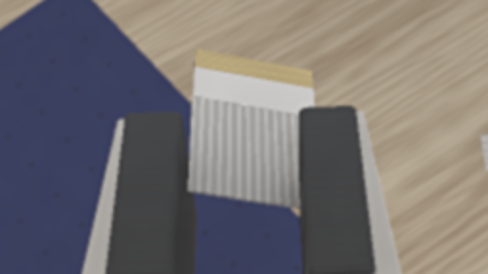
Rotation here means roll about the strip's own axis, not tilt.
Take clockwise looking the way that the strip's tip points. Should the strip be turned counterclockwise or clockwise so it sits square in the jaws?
counterclockwise
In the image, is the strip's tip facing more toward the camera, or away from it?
away
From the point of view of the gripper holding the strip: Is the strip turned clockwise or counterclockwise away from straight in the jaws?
clockwise
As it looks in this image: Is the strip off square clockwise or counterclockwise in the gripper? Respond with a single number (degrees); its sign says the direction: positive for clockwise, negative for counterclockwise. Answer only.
16.5
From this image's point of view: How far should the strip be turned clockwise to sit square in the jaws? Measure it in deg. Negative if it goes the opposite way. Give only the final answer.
-16.5
